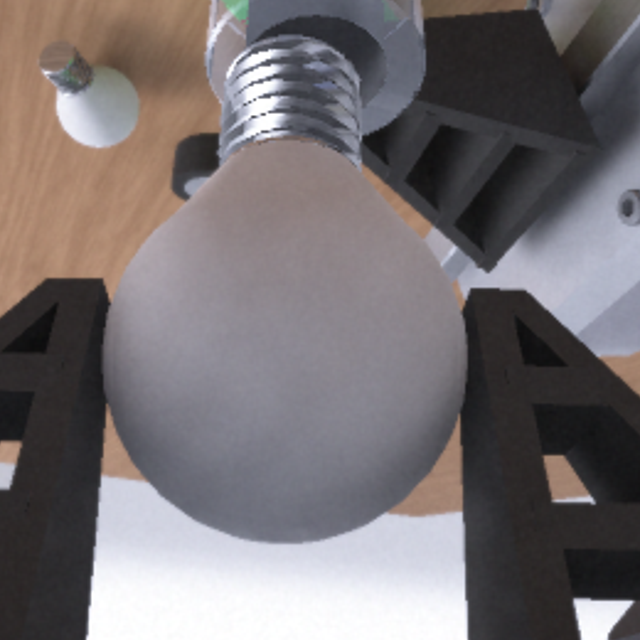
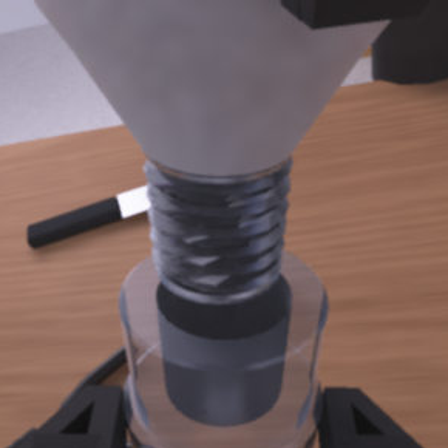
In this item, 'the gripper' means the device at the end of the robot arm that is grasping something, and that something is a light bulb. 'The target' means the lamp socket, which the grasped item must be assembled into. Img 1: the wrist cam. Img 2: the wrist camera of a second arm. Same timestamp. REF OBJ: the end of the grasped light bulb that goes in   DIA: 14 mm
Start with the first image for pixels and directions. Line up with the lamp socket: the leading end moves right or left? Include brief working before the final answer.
Leading end at (292, 84), lamp socket at (315, 72)
Gap along the axis ≈ 1.8 mm
Pushed straight in, it lands at (292, 71)
Its miss has a component of 23.2 px left
Scale that way ≈ 9.7 px/mm
Offset = 23.2 / 9.7 = 2.4 mm
Answer: Right
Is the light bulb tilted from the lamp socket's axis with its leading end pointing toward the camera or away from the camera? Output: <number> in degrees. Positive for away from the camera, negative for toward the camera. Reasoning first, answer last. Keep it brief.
If it were straight, the light bulb would be seen about 44° from end-on
It's seen about 44° from end-on
Its rear end leans 44 - 44 = 0°
Answer: 0
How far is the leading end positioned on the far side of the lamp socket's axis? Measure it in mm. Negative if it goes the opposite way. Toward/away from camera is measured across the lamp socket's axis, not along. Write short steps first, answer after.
The first image: leading end at (292, 84), lamp socket at (315, 72)
The second image: leading end at (218, 267), lamp socket at (224, 293)
Let g be the gap along the axis, d the offset away from the first image's camera, and s the offset to the right in the first image
s ≈ -2.4 mm
In the first image it looks 1.2 mm out along the axis: 0.69 g + 0.73 d + 0.01 s = 1.2
In the second image it looks 2.8 mm out along the axis: 0.78 g - 0.18 d - 0.59 s = 2.8
Solving: g = 1.8 mm, d = 0.0 mm
Answer: 0.0
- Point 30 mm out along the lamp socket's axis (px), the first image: (314, 323)
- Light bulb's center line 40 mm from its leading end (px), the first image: (282, 454)
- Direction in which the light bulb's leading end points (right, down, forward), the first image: [0.02, -0.83, 0.55]
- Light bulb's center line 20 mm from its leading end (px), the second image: (217, 63)
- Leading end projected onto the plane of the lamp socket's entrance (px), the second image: (218, 280)
